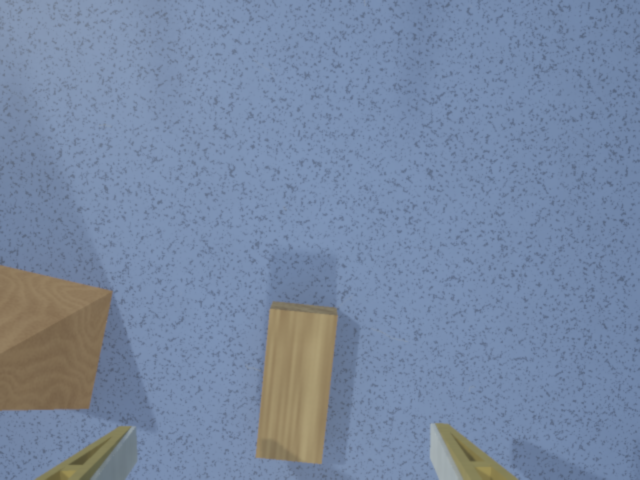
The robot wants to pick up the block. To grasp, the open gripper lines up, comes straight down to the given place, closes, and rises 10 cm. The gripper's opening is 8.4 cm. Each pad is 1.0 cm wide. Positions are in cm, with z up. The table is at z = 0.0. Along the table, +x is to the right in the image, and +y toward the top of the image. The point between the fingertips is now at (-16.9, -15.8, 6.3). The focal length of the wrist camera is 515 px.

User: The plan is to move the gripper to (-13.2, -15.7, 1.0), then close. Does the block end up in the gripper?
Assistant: No.

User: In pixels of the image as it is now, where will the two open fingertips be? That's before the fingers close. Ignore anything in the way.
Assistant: (278, 374) and (493, 372)
